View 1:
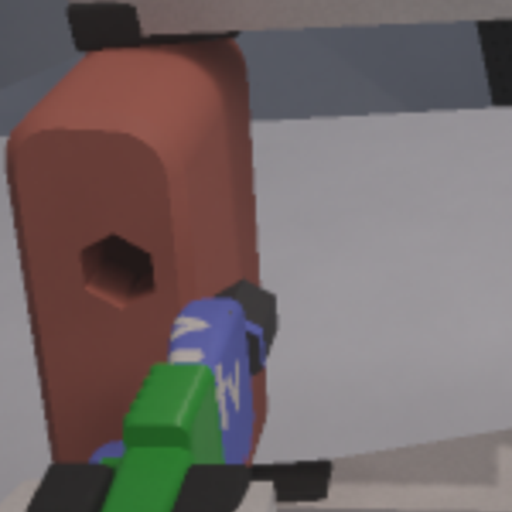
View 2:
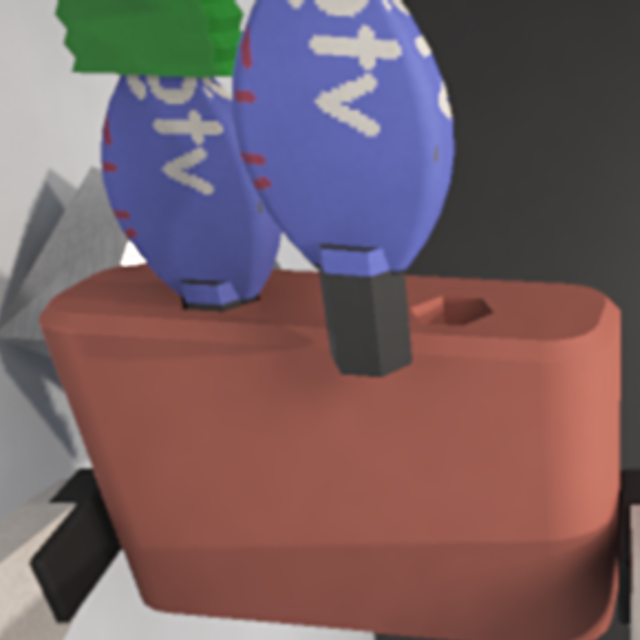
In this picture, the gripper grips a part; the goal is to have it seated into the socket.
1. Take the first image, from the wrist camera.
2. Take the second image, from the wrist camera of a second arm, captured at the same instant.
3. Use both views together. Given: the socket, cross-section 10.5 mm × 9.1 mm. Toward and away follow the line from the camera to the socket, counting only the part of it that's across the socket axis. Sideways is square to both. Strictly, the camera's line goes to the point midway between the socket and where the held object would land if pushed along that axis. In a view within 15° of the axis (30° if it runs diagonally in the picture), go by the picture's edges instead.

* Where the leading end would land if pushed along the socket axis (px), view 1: (247,309)
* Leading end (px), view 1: (247,309)
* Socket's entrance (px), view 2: (452,310)
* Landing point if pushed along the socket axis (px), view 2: (372,363)
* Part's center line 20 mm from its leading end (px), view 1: (218,377)
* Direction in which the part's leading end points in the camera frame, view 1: [0.01, -0.51, 0.86]
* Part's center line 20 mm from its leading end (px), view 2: (349,169)
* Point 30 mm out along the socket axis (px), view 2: (425,35)
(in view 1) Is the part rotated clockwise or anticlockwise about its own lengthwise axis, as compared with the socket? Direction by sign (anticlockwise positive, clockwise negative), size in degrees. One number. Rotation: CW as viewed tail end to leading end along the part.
2
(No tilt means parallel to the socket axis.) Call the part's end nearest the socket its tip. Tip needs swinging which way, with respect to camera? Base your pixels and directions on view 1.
Toward the camera.
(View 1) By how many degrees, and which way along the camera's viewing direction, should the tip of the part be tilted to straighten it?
2° toward the camera
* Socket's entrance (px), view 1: (117,271)
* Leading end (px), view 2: (371,361)
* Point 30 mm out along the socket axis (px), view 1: (48,383)
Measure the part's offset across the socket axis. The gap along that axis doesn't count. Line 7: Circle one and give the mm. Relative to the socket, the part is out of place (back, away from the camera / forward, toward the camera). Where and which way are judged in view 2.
Forward, toward the camera, 14 mm
